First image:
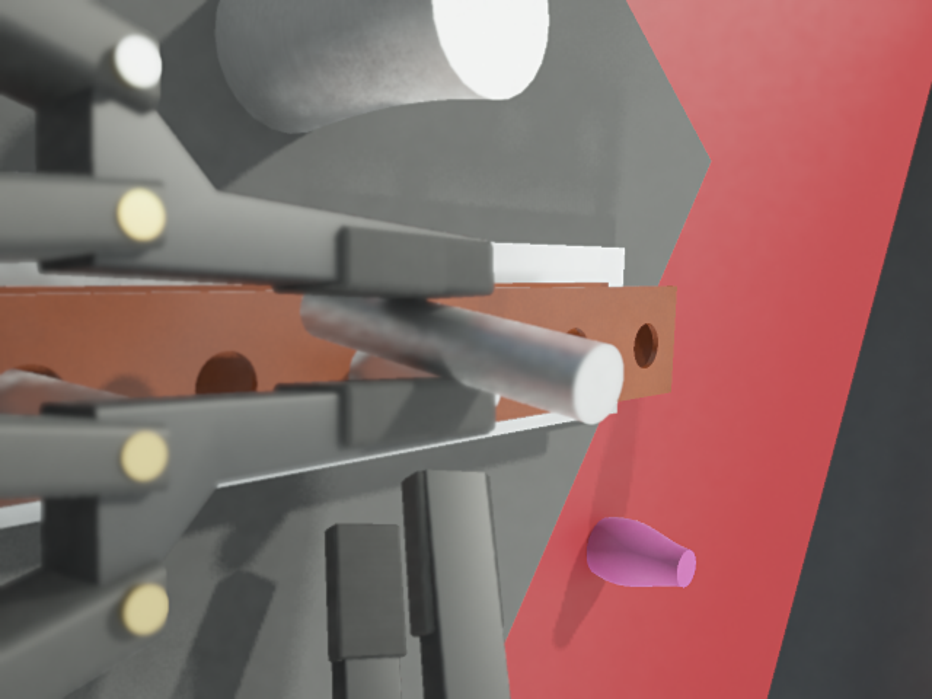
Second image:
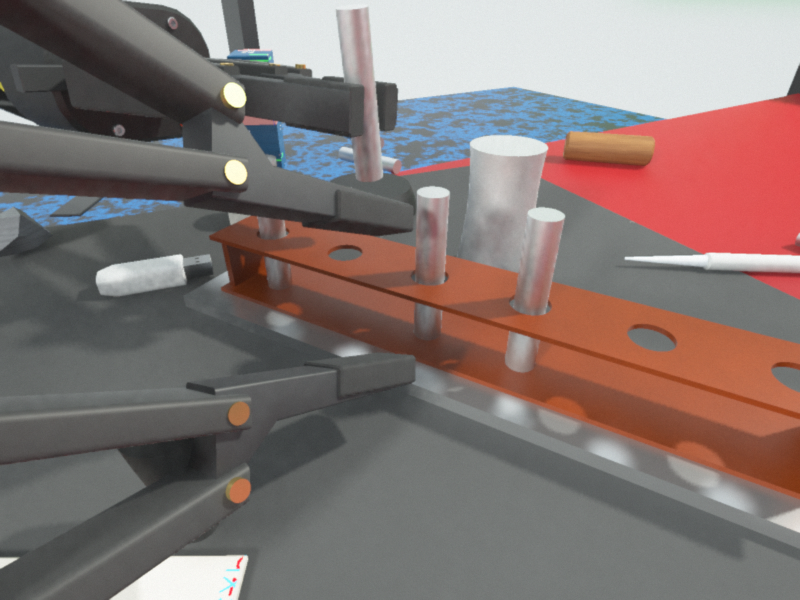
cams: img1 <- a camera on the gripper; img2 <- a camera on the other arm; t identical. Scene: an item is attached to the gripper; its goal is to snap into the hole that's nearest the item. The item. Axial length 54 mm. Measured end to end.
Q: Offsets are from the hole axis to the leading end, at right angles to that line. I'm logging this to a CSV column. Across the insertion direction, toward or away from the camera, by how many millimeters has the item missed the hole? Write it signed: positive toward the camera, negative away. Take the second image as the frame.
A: -12.1
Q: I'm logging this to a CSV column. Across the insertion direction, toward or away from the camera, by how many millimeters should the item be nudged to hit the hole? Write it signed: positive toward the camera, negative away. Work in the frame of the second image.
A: 12.1
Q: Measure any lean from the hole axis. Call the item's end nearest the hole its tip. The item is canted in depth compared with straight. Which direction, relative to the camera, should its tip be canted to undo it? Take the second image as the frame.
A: Toward the camera
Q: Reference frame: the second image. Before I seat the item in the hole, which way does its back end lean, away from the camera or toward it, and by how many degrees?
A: Toward the camera, by 5 degrees.
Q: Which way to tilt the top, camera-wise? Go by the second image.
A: Away from the camera.
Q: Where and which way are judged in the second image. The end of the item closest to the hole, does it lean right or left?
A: It leans right.
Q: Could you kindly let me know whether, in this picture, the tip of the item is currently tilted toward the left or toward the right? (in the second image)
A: The tip is tilted toward the right.
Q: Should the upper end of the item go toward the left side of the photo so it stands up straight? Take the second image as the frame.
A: No
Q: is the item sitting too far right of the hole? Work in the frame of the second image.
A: yes
